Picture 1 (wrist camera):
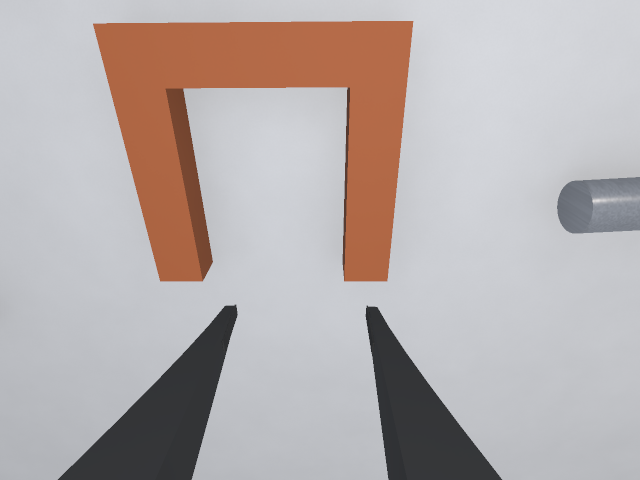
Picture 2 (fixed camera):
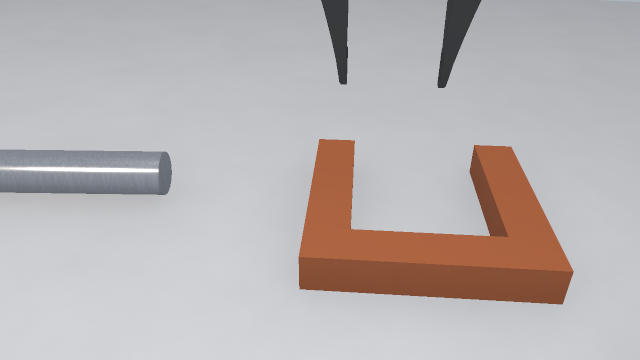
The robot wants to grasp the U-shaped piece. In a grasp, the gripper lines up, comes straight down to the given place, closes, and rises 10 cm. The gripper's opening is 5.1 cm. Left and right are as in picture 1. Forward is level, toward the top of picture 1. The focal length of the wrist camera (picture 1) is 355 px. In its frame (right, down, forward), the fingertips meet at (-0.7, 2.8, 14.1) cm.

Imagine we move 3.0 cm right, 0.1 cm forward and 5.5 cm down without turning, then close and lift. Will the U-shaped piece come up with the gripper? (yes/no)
yes

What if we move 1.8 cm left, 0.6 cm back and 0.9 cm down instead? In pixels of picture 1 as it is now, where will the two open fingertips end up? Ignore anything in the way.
(200, 307) and (319, 308)

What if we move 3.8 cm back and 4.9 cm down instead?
(263, 306) and (352, 307)

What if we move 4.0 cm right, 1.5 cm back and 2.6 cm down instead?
(335, 300) and (442, 301)

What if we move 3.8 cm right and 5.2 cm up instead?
(338, 435) and (531, 437)
